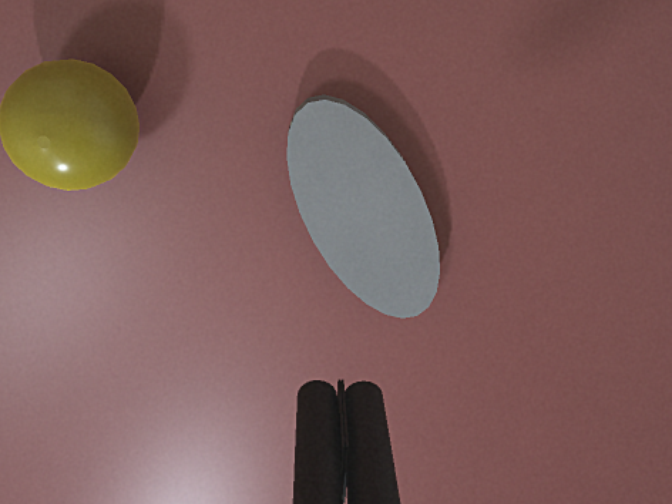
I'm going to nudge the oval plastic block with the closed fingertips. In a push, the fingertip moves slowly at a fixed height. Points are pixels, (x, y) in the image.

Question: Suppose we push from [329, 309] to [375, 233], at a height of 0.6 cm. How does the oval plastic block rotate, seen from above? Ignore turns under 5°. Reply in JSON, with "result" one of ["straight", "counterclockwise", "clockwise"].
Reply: {"result": "counterclockwise"}
